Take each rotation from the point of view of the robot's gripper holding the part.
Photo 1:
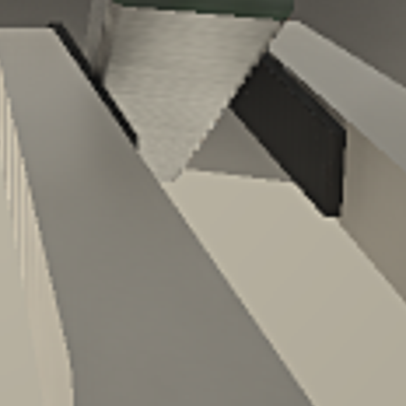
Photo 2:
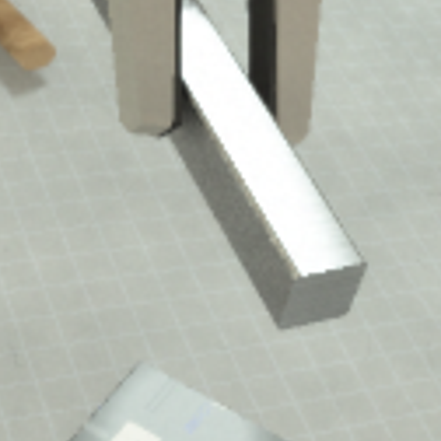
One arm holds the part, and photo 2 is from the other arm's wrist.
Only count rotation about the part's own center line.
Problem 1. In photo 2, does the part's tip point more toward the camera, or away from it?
toward
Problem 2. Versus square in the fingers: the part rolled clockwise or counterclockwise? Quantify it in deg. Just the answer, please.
10° clockwise
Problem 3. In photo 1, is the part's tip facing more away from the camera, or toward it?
away
